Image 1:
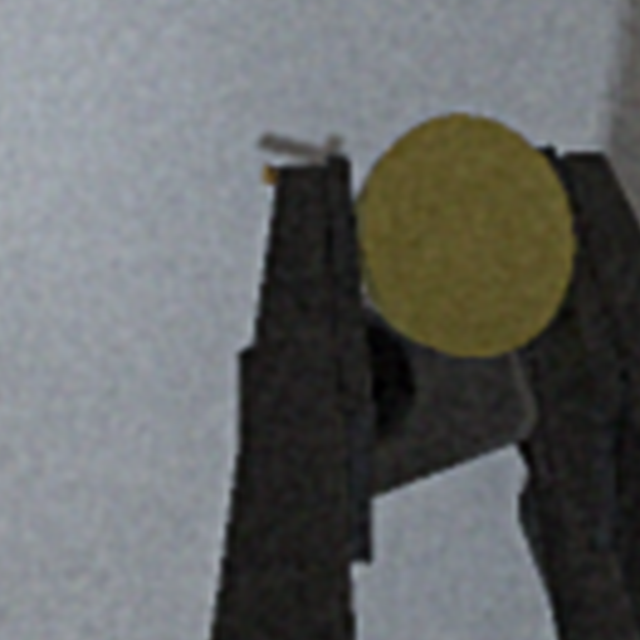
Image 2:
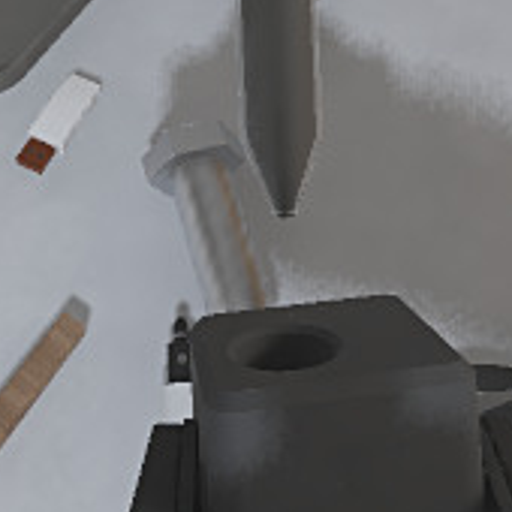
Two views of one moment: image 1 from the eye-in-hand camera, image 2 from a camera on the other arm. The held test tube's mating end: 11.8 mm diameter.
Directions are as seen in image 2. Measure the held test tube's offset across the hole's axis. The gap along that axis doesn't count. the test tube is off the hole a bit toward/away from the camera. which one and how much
away, 15 mm
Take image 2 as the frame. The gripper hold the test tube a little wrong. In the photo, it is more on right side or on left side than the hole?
Right side
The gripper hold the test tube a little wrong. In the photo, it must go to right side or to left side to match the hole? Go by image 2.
Left side
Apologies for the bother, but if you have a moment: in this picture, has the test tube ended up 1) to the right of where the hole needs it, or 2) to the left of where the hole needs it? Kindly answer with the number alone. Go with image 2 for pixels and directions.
1
